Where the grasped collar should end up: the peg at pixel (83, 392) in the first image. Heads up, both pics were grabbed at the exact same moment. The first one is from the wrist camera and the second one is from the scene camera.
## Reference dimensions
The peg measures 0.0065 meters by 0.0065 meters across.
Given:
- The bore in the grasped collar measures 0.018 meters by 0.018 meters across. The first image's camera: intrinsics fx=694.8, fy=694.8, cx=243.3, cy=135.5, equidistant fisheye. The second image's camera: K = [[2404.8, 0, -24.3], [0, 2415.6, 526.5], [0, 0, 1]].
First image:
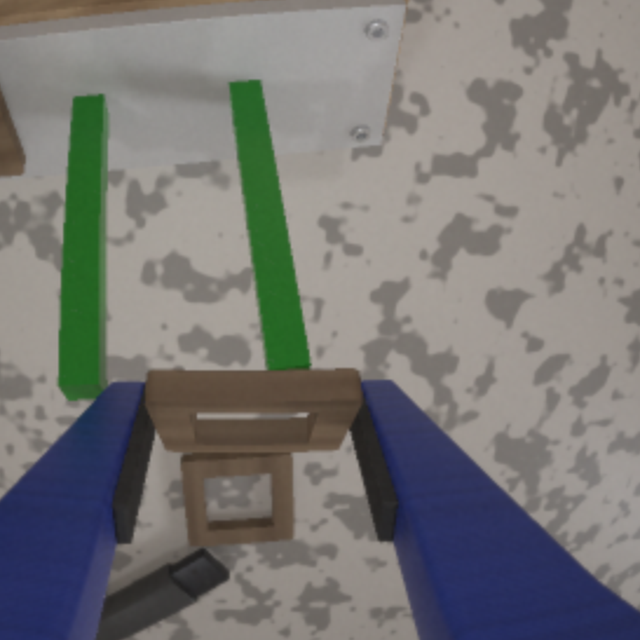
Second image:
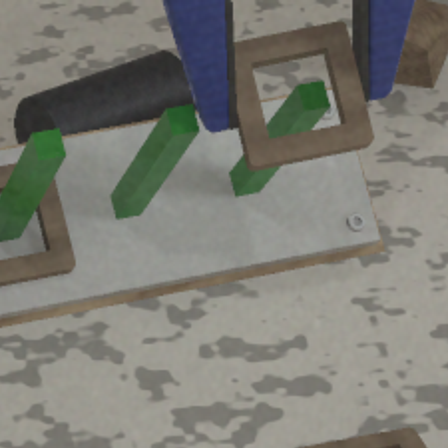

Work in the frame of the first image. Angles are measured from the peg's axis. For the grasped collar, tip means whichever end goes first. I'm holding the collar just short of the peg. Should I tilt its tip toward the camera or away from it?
Away from the camera.
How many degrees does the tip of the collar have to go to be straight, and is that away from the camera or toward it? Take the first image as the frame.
2.3°, away from the camera
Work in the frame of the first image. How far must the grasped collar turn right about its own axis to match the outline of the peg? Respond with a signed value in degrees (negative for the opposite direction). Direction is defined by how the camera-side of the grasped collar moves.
-0.7
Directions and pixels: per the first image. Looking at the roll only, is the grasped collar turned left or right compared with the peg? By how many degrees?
Right, 0.7 deg
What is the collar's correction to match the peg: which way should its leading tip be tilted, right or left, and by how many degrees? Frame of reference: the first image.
Left, 6.0 degrees
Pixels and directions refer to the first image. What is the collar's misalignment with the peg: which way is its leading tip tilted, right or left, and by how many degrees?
Right, 6.0 degrees
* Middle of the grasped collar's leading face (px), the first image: (252, 402)
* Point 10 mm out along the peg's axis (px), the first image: (83, 453)
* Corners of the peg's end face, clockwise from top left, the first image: (57, 386), (99, 384), (107, 398), (67, 400)
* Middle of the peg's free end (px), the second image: (182, 119)
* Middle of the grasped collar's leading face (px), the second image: (294, 99)
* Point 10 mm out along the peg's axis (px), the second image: (193, 104)
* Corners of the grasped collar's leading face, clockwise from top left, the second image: (218, 51), (340, 26), (371, 147), (248, 173)
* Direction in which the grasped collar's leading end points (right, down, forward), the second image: [-0.06, 0.13, 0.99]
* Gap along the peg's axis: 3 mm
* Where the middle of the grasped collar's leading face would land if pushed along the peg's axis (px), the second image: (290, 104)
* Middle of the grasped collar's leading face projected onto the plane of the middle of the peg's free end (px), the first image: (250, 381)
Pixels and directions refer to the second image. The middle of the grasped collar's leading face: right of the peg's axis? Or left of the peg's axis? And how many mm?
Right, 25 mm
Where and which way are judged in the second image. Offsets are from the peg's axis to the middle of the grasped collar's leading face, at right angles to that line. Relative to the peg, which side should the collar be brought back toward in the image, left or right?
Left
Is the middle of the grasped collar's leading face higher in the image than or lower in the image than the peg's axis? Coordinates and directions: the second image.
Higher
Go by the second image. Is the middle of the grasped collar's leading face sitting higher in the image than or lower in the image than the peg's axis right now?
Higher
